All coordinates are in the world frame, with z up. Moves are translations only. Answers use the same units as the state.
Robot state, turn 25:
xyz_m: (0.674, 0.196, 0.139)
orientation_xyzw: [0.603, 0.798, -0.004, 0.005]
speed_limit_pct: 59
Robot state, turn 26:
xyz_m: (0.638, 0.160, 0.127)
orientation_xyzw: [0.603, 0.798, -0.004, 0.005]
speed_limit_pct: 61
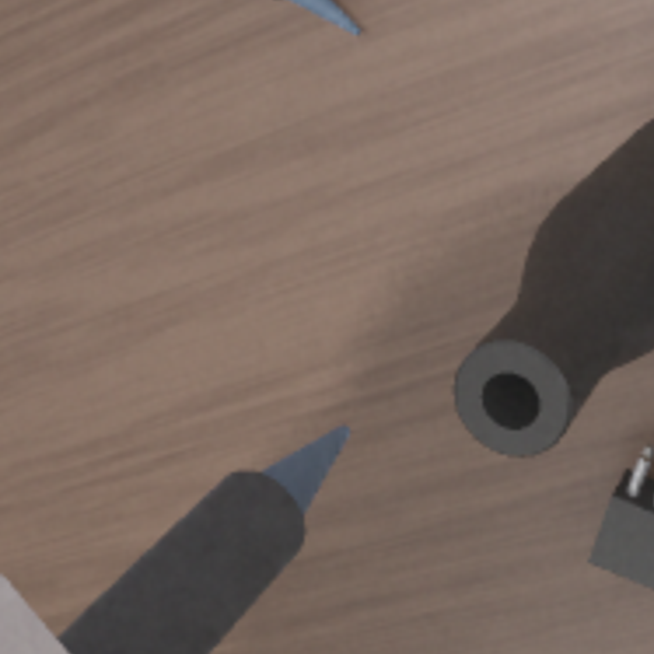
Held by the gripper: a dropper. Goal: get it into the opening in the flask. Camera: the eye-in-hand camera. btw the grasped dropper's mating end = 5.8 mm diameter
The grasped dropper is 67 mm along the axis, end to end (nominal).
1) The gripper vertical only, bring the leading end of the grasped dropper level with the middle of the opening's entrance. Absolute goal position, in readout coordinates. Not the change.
(0.638, 0.160, 0.100)
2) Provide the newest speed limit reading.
61%
